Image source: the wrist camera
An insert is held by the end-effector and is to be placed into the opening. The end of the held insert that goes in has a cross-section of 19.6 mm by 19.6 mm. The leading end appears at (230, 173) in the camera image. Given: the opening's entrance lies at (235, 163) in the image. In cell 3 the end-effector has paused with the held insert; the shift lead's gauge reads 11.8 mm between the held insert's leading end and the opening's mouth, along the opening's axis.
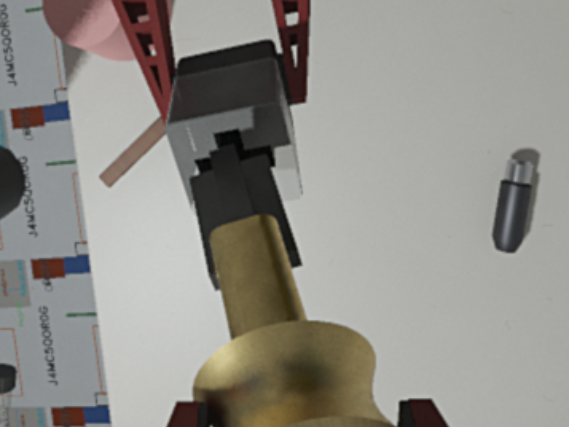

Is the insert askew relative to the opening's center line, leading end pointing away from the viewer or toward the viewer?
Toward

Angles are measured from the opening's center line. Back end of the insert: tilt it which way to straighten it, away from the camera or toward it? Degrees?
Toward the camera, 11°

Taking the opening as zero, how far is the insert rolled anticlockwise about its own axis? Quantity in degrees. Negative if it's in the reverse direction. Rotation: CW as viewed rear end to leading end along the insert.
1

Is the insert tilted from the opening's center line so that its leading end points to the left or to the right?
Left

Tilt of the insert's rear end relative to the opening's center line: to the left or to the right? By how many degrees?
Right, 12 deg

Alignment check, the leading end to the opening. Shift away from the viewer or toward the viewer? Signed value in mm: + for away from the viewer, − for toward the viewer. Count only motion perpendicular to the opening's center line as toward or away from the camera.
4.9

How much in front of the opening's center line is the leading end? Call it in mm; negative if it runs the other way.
4.9

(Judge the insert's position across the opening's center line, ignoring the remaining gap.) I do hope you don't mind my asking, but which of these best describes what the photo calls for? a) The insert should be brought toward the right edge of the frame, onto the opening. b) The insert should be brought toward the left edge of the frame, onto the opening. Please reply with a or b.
a

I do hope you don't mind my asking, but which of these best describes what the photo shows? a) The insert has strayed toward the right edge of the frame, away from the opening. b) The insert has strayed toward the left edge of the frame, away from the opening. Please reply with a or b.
b

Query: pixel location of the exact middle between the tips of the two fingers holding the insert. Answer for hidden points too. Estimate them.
(302, 418)

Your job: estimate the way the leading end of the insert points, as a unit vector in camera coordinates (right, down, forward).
[-0.16, -0.62, 0.77]

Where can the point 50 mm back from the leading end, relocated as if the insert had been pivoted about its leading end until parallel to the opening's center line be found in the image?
(226, 333)

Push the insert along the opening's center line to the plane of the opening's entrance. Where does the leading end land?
(230, 147)
